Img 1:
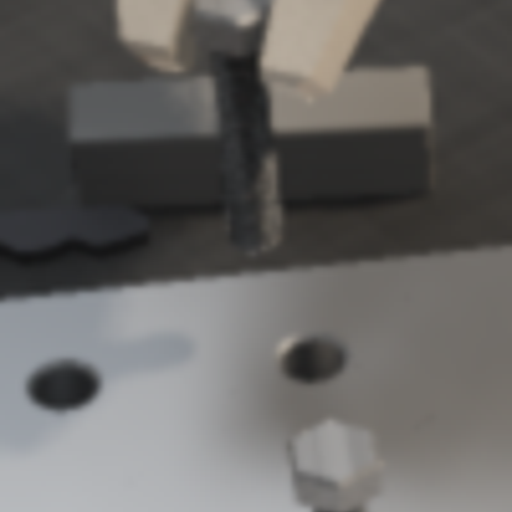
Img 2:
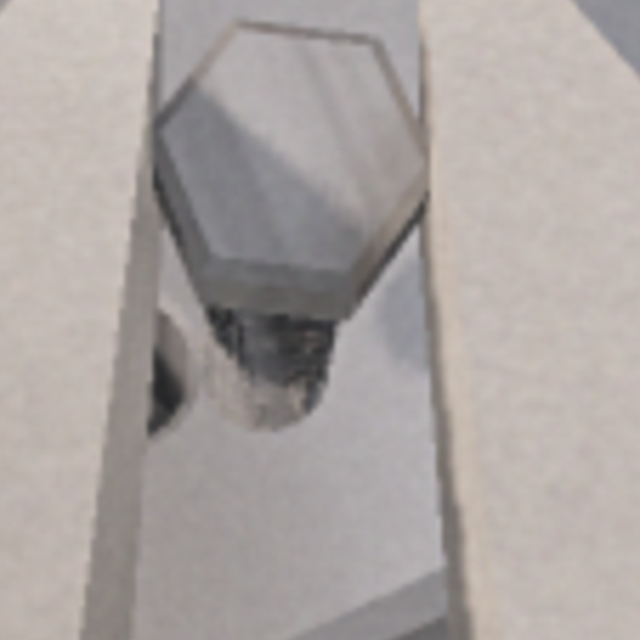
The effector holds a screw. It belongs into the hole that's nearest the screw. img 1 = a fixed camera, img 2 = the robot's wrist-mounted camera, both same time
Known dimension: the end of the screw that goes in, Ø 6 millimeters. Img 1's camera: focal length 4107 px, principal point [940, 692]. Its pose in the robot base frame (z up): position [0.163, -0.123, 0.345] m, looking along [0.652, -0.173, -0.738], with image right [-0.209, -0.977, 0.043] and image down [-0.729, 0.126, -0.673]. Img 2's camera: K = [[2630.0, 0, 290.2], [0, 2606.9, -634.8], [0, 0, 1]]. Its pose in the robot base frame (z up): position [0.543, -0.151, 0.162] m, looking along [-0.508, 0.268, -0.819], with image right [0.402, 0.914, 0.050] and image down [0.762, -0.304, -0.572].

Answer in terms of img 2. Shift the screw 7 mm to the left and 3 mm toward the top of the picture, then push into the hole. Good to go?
Yes. It's already straight, so go ahead.
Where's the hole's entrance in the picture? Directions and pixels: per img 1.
[312, 357]
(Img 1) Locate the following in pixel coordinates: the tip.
[253, 236]
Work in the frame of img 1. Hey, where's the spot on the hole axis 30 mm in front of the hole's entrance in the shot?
[292, 154]
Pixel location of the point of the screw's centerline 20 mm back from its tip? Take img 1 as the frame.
[242, 95]
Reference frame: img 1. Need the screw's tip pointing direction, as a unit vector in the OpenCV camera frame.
[-0.06, 0.69, 0.72]
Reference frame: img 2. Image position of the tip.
[264, 367]
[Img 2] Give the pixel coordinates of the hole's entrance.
[119, 366]
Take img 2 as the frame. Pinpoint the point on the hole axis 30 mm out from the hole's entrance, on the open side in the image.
[116, 182]
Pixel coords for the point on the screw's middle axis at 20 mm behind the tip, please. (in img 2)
[279, 251]
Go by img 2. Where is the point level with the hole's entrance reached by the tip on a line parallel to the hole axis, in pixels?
[252, 437]
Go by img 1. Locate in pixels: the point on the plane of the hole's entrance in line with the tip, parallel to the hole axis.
[263, 327]
